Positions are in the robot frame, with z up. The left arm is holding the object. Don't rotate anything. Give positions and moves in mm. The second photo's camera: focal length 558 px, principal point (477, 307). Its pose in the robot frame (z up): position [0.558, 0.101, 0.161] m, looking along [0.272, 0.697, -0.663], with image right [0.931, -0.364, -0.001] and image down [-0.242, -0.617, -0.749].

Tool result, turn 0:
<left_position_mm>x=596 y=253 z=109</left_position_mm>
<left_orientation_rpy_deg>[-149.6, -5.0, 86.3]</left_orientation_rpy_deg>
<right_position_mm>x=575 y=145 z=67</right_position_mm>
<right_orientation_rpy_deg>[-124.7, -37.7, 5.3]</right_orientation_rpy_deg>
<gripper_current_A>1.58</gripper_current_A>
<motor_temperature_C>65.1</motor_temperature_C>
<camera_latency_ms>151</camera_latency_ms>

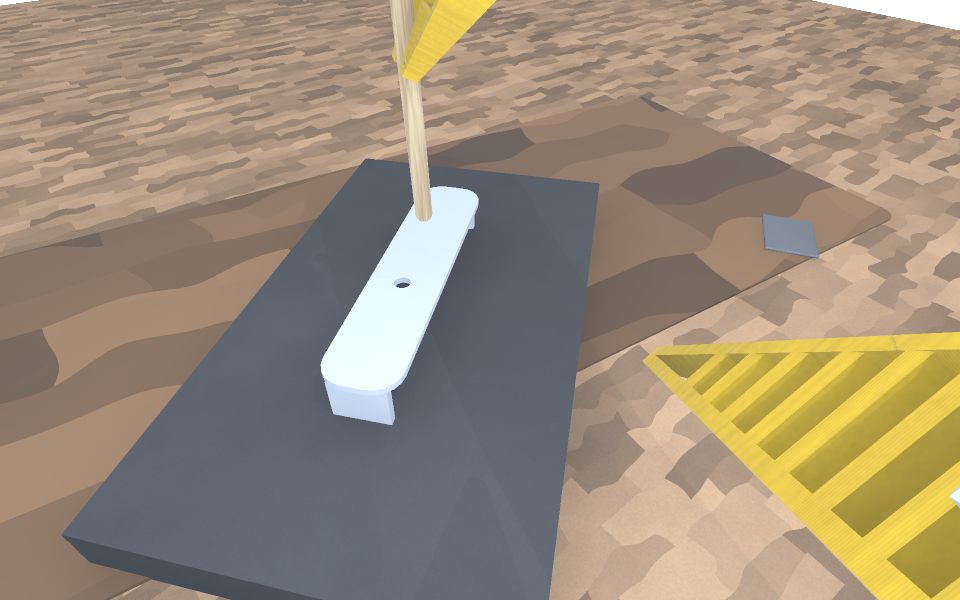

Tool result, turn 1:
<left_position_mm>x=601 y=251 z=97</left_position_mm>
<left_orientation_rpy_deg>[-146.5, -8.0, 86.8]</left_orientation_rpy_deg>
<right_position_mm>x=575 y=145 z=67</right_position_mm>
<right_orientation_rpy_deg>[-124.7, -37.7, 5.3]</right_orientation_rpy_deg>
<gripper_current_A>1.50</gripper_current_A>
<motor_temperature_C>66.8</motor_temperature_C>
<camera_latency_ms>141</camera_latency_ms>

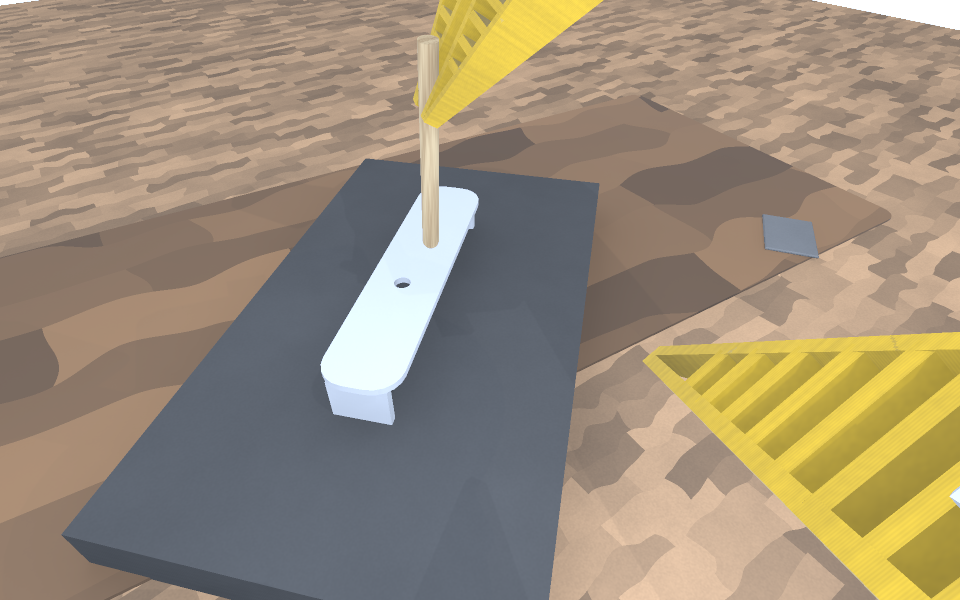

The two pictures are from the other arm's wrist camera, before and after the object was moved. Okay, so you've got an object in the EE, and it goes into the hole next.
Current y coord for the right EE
145
